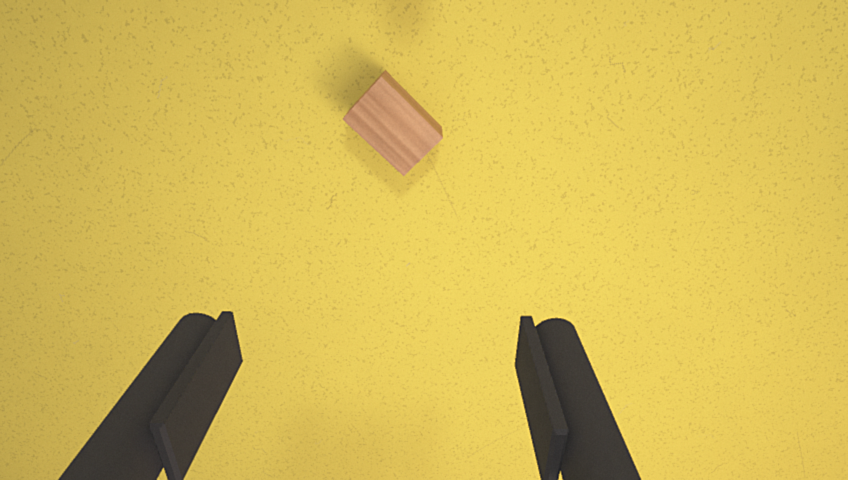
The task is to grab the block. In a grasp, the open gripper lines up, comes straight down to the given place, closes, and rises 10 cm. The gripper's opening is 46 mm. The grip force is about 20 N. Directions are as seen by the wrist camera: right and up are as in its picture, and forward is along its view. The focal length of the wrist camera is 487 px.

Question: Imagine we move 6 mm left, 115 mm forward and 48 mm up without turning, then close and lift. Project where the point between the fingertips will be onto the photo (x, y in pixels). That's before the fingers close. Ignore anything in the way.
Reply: (389, 160)

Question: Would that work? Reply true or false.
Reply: false
